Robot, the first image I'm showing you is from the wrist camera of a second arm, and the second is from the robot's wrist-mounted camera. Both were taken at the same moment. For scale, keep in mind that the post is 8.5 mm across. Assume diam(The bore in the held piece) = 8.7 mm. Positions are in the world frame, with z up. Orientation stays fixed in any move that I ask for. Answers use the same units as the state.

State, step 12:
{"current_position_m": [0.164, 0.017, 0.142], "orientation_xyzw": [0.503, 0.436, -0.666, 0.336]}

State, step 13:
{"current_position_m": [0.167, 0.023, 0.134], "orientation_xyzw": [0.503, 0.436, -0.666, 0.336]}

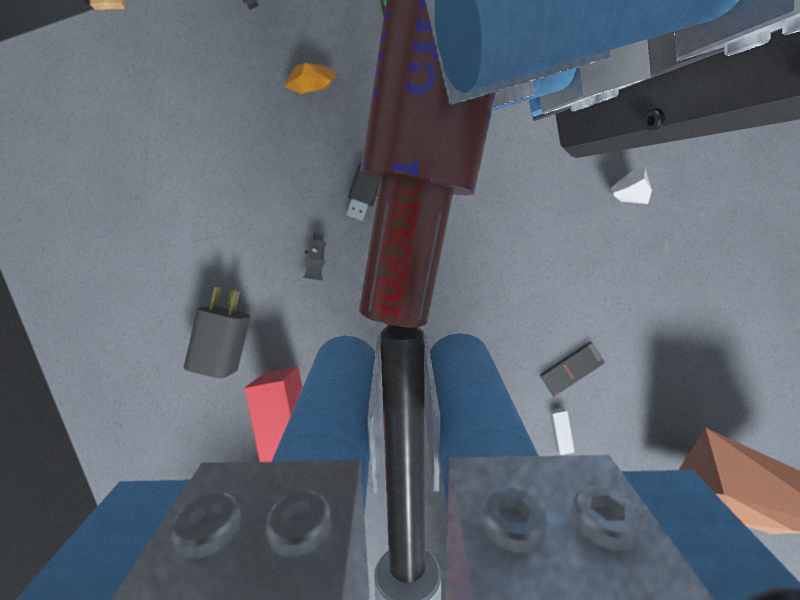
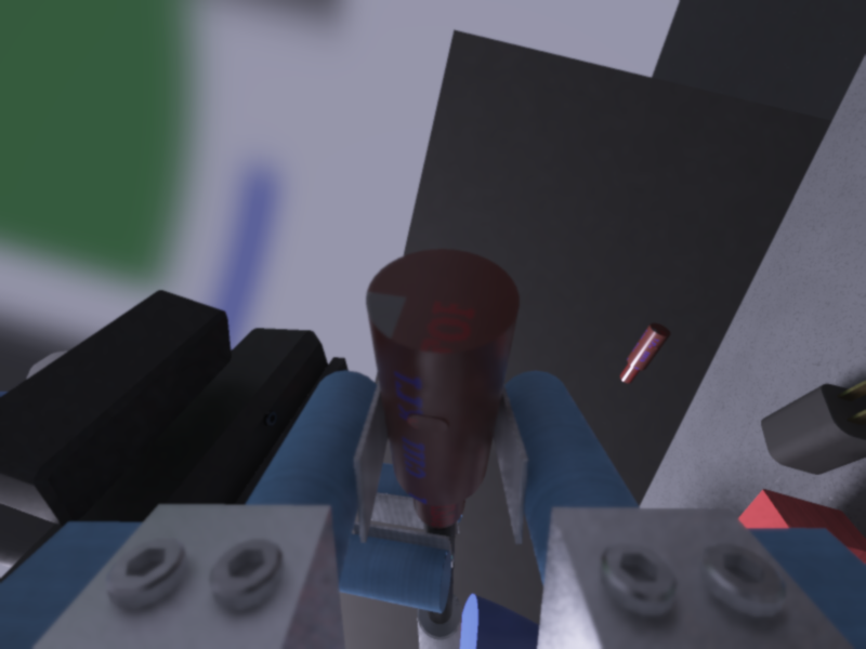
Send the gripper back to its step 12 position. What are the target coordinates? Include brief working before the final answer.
Now at [0.167, 0.023, 0.134]
Move by [-0.003, -0.006, 0.008]
x: 0.167 - 0.003 = 0.164
y: 0.023 - 0.006 = 0.017
z: 0.134 + 0.008 = 0.142
=> [0.164, 0.017, 0.142]
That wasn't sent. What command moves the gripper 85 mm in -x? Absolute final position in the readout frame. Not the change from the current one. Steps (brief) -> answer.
Now at [0.167, 0.023, 0.134]
Move by [-0.085, 0.000, 0.000]
x: 0.167 - 0.085 = 0.082
y: 0.023 + 0.000 = 0.023
z: 0.134 + 0.000 = 0.134
=> [0.082, 0.023, 0.134]
